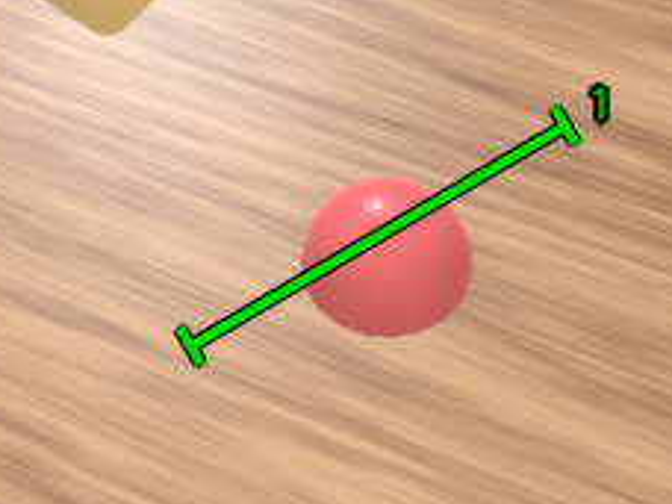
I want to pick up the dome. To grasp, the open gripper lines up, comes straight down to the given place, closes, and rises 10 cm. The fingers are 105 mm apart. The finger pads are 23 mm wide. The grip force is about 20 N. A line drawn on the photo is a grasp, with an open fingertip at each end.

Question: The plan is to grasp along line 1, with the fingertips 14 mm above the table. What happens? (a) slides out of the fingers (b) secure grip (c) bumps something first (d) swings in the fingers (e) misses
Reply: a
